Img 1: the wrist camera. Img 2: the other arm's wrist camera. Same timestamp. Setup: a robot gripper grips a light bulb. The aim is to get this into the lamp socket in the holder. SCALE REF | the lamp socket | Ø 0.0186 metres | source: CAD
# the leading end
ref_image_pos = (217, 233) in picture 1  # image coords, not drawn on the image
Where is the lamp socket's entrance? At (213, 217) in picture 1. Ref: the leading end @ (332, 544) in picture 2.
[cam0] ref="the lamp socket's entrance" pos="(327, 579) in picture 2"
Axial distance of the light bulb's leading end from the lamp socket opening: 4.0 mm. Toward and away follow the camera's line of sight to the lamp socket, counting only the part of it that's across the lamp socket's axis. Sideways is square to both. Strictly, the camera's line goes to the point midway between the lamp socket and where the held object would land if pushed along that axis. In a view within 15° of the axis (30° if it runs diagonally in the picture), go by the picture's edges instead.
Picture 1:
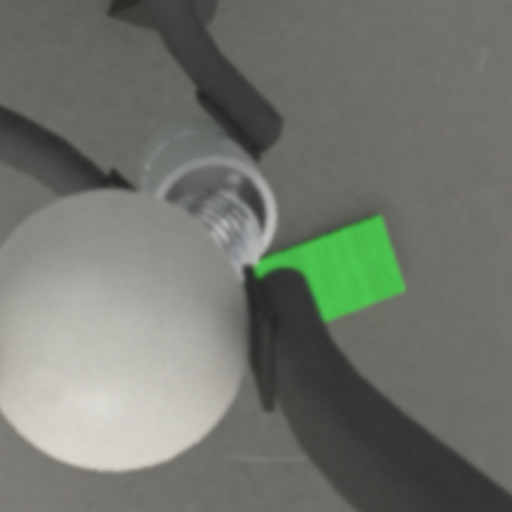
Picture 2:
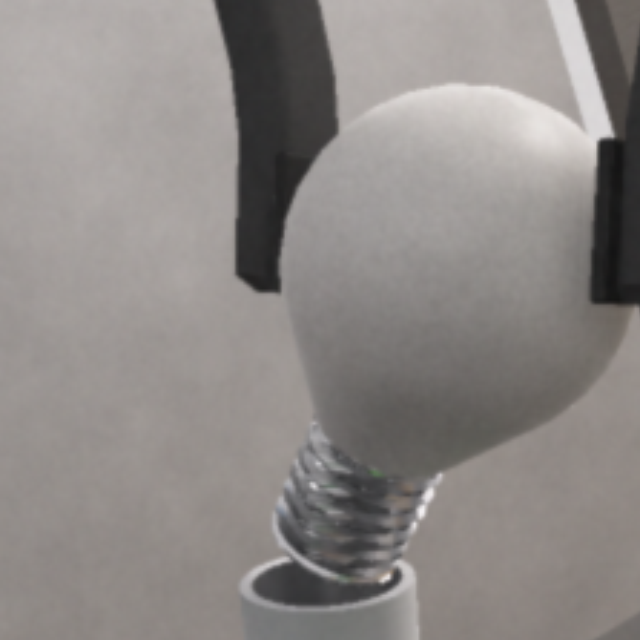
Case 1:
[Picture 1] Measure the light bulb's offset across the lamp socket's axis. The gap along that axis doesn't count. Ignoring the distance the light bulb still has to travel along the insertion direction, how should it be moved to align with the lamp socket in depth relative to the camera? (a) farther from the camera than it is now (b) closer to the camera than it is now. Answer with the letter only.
b

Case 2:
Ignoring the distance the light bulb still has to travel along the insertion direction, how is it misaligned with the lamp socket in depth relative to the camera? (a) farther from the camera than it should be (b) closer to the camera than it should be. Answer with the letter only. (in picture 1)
a

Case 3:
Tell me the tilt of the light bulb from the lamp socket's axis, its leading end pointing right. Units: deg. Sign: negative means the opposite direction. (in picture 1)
28

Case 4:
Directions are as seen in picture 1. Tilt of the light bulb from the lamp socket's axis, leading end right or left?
right
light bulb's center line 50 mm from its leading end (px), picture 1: (76, 357)
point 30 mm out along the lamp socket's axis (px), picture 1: (238, 277)
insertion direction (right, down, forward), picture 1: [-0.01, -0.18, 0.98]
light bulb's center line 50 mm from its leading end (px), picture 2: (497, 181)
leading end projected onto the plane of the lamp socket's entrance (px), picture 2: (334, 574)
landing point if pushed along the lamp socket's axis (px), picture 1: (214, 226)

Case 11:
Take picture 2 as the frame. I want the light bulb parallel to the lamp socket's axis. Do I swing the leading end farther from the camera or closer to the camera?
closer

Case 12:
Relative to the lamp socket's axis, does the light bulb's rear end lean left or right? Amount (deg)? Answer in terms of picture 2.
right, 24°

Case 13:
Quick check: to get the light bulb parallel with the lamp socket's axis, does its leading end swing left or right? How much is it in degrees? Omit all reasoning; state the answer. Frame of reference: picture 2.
right, 24°
